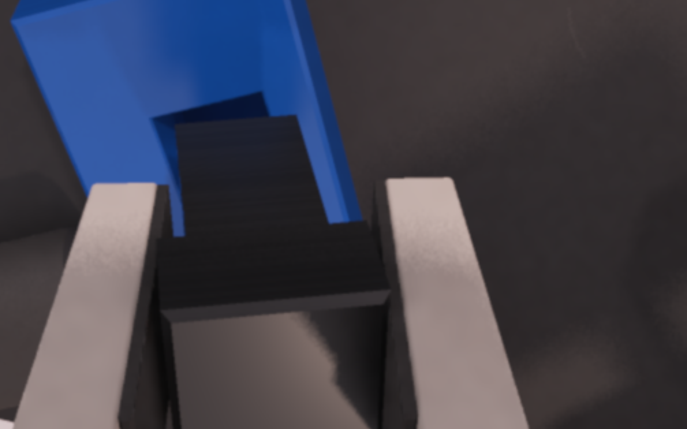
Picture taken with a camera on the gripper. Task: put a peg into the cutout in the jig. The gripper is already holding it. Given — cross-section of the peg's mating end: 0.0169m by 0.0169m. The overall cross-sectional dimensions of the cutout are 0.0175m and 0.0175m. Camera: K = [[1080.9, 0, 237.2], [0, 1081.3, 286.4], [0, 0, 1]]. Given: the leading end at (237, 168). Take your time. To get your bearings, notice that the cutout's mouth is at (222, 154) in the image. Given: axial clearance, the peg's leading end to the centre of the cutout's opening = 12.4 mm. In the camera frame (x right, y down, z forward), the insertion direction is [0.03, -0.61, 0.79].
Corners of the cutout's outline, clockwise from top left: (151, 119), (261, 92), (290, 188), (186, 211)
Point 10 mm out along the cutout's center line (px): (219, 189)
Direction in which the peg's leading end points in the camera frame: [-0.09, -0.59, 0.80]
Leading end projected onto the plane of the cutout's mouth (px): (240, 125)
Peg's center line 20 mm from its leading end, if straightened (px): (232, 250)

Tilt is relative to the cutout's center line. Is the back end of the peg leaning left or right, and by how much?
Right, 7°

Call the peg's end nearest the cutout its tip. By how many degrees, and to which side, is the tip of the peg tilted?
7° to the left

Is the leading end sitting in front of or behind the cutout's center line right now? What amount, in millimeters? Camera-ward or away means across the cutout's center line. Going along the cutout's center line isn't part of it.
In front, 5.4 mm

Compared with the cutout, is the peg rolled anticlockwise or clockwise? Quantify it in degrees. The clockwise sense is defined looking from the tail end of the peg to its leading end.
Clockwise, 14°

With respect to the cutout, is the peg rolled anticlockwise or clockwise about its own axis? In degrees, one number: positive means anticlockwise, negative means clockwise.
-14

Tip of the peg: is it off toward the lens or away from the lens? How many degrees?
Away from the lens, 2°

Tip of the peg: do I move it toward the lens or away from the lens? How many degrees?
Toward the lens, 2°

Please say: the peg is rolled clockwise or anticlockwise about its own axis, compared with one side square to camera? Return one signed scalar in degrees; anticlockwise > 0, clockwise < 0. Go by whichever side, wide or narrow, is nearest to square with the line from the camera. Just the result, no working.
-7
